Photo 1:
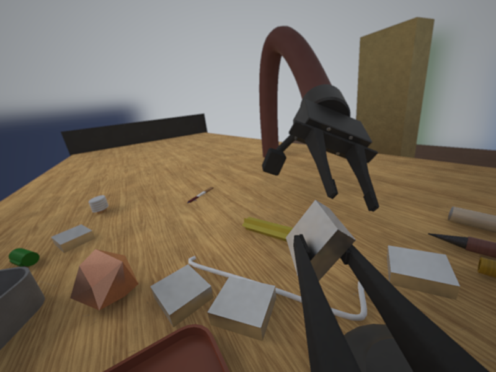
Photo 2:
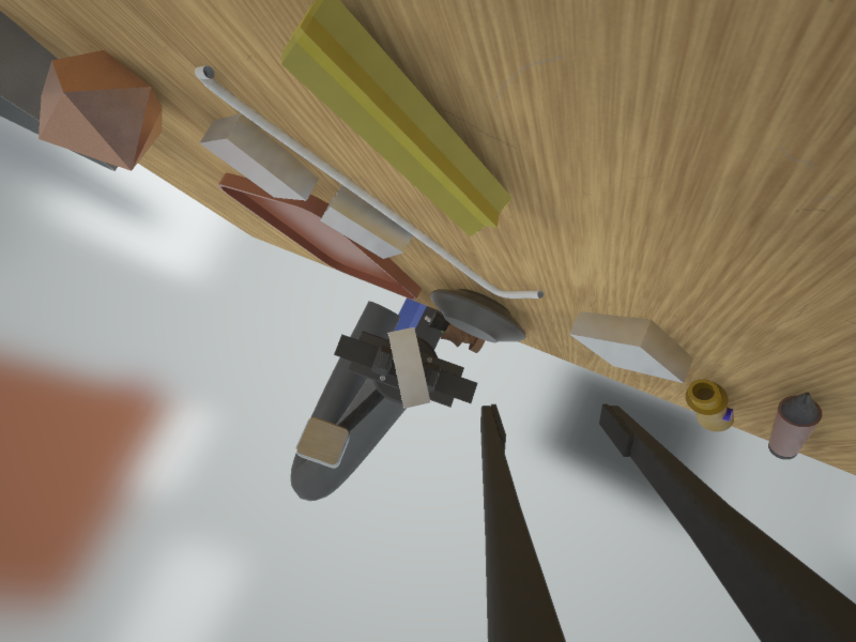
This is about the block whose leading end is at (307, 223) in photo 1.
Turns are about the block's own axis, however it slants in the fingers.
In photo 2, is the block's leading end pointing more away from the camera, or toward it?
Toward

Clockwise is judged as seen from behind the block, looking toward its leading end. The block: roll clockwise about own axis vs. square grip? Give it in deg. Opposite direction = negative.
32

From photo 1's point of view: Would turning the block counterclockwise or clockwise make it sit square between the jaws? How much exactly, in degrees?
Counterclockwise, 32°

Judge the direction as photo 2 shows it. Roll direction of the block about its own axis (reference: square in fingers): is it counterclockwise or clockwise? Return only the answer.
Counterclockwise

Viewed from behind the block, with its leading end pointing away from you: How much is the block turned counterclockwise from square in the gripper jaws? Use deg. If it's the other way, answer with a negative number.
-32
